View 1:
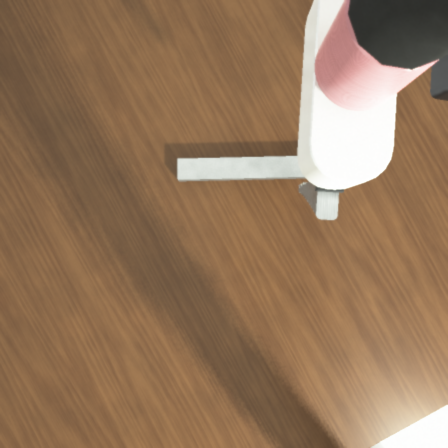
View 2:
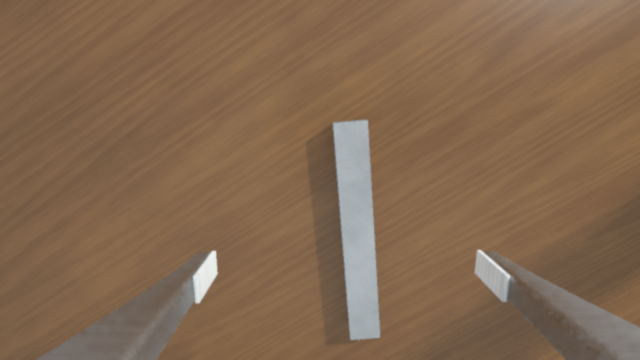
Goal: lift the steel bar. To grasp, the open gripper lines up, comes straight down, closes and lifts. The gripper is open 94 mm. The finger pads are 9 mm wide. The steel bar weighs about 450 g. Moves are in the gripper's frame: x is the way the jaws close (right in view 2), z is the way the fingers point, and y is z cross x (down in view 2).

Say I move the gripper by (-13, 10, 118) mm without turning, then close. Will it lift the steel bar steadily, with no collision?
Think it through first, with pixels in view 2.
Open fingertips: (249, 200) and (379, 200)
Their height above the table: 5 mm
Way in: clear.
The fingers overlap it by 10 mm from their tips.
Width at the pads: 26 mm
Once gripped, the pads press on it about 20° from head-on.
Weight: about 450 g
Center of mass: (357, 234), 26 mm horizontally from the middle of where it's gripped
That's more twist than the pads can resist.
Answer: No

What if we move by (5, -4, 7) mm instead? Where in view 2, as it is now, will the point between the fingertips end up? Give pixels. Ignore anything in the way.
(358, 243)
